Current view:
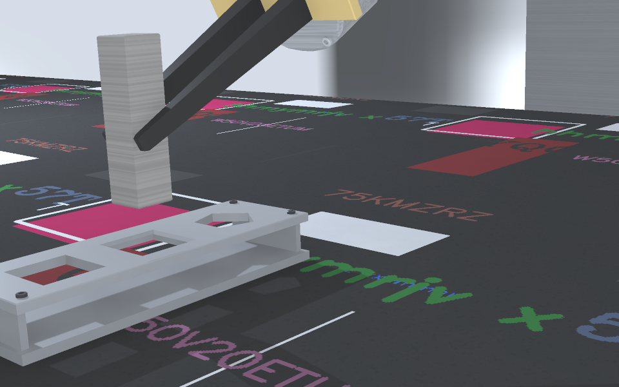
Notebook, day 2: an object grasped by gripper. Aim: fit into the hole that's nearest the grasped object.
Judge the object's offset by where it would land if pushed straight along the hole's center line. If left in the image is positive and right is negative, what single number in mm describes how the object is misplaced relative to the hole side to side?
+1.1 mm
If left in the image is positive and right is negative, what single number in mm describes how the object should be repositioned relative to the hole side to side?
-1.1 mm
